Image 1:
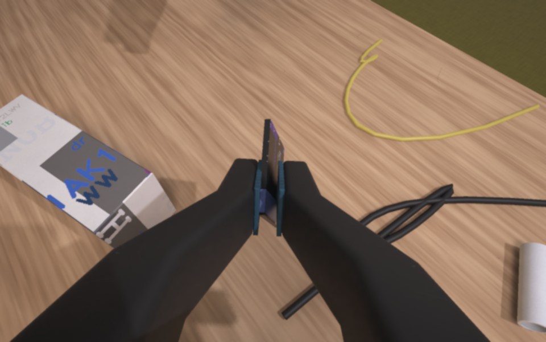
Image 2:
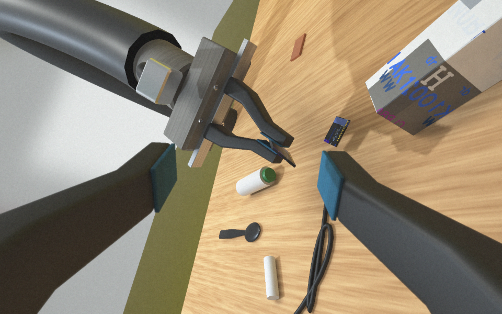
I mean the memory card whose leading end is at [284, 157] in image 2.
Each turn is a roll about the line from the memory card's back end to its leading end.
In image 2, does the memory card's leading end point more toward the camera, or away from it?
toward

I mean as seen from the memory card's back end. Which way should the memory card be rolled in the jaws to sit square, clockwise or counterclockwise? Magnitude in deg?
14.1 deg clockwise

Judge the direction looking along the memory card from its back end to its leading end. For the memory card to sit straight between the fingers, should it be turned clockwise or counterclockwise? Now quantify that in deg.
14.1 deg clockwise

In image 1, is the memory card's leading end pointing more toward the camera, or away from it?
away
